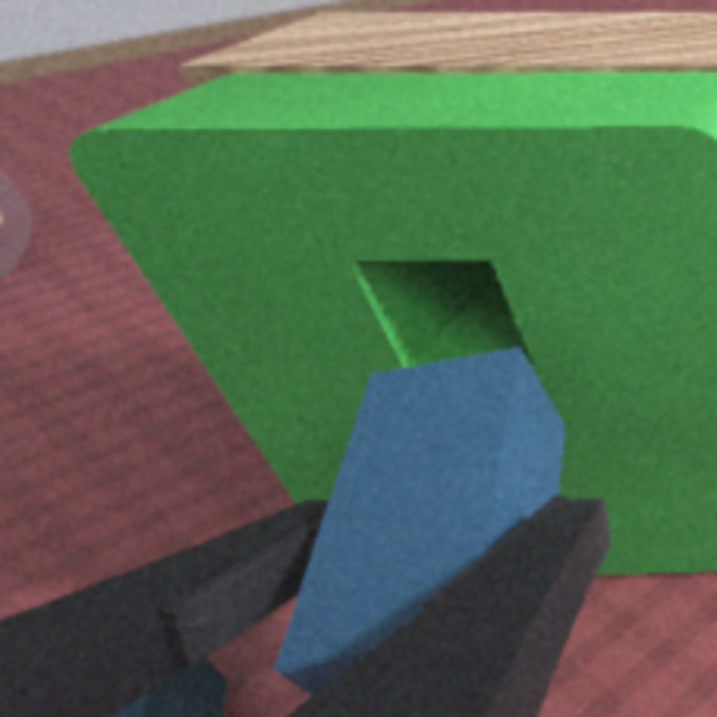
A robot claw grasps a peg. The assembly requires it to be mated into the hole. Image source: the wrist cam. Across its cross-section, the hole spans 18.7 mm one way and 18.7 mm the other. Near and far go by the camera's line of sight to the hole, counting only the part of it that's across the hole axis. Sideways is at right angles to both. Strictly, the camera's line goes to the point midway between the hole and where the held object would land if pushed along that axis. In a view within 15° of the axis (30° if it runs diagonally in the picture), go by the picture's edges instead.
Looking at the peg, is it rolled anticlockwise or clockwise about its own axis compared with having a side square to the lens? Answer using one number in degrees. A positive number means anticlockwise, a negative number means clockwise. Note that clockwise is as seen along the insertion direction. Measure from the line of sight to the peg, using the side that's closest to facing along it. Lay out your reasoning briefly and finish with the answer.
Across its tip, its midline runs from (408, 412) to (540, 386)
Square to the camera, that would run from (402, 392) to (543, 405)
So it's rolled about 27° anticlockwise
So: +27

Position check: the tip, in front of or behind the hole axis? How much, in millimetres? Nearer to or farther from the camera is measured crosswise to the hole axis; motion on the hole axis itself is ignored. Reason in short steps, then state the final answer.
Tip at (475, 399), hole at (446, 317)
Gap along the axis ≈ 7.6 mm
Pushed straight in, it lands at (501, 368)
Its miss has a component of 15.4 px away from the viewer
Scale that way ≈ 4.97 px/mm
Offset = 15.4 / 4.97 = 3.1 mm
So: Behind, 3.1 mm

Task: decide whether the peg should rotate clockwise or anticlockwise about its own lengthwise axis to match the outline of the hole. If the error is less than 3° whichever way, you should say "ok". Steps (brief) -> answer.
Across its tip, its midline runs from (408, 412) to (540, 386)
Matched to the hole, that would run from (408, 412) to (540, 386)
So it's rolled about 0°
So: ok

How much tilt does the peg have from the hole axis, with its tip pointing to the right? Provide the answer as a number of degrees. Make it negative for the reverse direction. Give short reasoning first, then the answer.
Tip at (475, 399)
30 mm back along its center line: (438, 577)
If it were straight, that would be at (340, 559)
The difference has a component of 88.4 px to the right
At about 9.07 px/mm, that's 88.4 / 9.07 = 9.7 mm
Its tail end leans asin(9.7 / 30) = 19° that way, so its tip points to the left
So: -19

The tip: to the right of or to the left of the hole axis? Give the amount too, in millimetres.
Right, 10.4 mm

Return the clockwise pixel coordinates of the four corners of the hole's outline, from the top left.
(354, 264), (488, 262), (530, 365), (407, 367)

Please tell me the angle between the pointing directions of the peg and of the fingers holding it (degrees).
35°

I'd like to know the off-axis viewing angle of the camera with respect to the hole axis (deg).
46°
